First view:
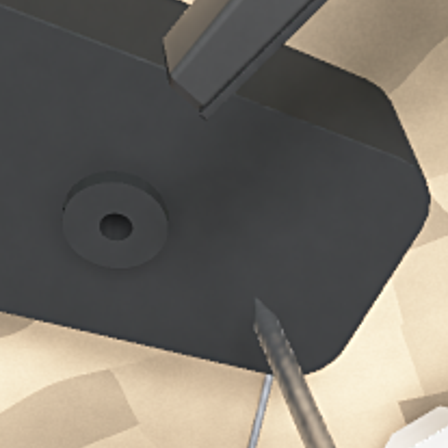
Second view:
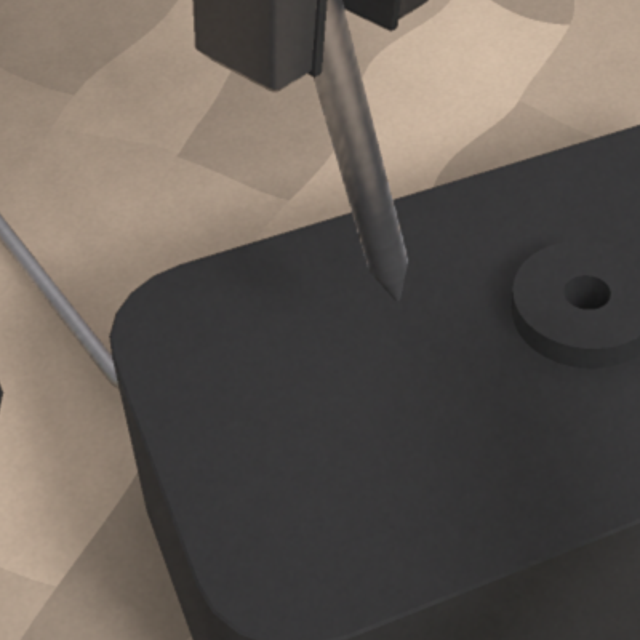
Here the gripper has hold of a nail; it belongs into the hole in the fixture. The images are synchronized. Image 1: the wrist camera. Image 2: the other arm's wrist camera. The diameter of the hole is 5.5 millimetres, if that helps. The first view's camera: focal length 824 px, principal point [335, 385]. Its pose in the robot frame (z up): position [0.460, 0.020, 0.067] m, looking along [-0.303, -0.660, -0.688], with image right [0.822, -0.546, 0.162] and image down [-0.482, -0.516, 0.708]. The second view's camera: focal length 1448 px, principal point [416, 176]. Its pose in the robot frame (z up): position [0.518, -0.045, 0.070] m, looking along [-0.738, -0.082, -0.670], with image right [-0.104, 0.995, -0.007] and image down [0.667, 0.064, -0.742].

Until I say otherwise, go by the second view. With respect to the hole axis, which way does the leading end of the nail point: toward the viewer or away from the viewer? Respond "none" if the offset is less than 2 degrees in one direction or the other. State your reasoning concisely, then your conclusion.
Leading end at [397, 298]
30 mm back along its center line: [344, 104]
If it were straight, that would be at [392, 75]
The difference has a component of 26.9 px toward the viewer
At about 6.94 px/mm, that's 26.9 / 6.94 = 3.9 mm
Its rear end leans asin(3.9 / 30) = 7° that way, so its leading end points away from the viewer
Answer: Away
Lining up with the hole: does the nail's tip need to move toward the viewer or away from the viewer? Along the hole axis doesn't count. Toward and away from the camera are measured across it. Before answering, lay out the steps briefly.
The second view: leading end at [397, 298], hole at [587, 292]
The first view: leading end at [255, 298], hole at [115, 227]
Let g be the gap along the axis, d the offset away from the second view's camera, and s the offset to the right in the second view
s ≈ -20.9 mm
In the second view it looks -2.9 mm out along the axis: 0.69 g + 0.72 d + 0.06 s = -2.9
In the first view it looks 23.4 mm across the axis (right is positive): -0.67 d - 0.74 s = 23.4
Solving: g = 10.0 mm, d = -11.8 mm
Answer: Away
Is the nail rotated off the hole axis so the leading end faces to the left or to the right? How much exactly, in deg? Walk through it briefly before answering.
Leading end at [397, 298]
30 mm back along its center line: [344, 104]
If it were straight, that would be at [392, 75]
The difference has a component of 43.5 px to the left
At about 10.93 px/mm, that's 43.5 / 10.93 = 4.0 mm
Its rear end leans asin(4.0 / 30) = 8° that way, so its leading end points to the right
Answer: 8 degrees right
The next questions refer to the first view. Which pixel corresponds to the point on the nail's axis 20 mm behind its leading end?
[290, 379]
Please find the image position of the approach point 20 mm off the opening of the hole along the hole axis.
[113, 303]
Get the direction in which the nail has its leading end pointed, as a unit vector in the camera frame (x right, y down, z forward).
[-0.34, -0.70, 0.63]
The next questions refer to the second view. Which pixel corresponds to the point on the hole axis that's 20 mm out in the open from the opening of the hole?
[600, 163]
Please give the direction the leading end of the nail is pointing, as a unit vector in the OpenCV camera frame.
[0.15, 0.65, 0.75]
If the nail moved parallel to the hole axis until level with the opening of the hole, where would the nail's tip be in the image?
[398, 361]
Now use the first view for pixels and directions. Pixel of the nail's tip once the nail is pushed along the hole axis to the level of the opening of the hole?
[249, 263]
